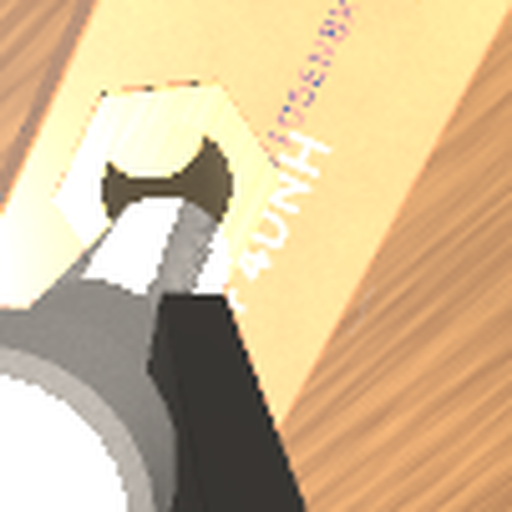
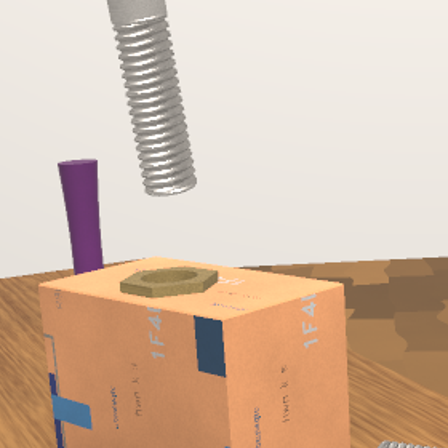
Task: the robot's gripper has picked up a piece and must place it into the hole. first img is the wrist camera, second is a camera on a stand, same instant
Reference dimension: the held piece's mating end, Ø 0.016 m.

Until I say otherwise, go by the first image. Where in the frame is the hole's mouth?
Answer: (166, 189)
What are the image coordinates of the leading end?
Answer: (164, 260)
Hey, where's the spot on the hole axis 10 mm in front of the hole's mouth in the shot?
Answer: (170, 203)
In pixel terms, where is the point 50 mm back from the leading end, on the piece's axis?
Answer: (90, 363)
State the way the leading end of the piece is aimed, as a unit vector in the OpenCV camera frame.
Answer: [0.28, -0.33, 0.90]
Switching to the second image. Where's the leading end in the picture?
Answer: (171, 187)
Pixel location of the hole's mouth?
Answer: (169, 276)
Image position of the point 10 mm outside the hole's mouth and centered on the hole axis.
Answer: (166, 243)
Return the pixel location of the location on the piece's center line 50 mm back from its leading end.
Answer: (137, 10)
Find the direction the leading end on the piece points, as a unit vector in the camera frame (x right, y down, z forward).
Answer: [0.15, 0.88, 0.45]
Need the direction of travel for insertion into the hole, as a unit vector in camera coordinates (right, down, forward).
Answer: [0.07, 0.95, 0.31]
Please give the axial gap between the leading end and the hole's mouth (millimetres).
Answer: 26 mm
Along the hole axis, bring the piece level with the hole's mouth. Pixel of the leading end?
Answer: (178, 277)
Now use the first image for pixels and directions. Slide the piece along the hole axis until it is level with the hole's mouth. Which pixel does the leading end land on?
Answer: (155, 217)
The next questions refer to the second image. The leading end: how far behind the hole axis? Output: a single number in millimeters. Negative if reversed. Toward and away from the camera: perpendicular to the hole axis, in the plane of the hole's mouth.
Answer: -3
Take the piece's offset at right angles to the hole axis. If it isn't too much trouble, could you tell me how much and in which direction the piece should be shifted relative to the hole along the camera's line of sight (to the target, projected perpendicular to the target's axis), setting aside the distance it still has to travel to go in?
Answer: 3 mm away from the camera
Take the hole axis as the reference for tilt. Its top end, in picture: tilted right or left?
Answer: left
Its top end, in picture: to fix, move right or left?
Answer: right
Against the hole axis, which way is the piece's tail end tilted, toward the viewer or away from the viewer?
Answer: Toward
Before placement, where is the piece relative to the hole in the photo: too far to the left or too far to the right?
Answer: It's too far to the right.
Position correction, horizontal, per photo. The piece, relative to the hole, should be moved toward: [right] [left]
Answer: Left
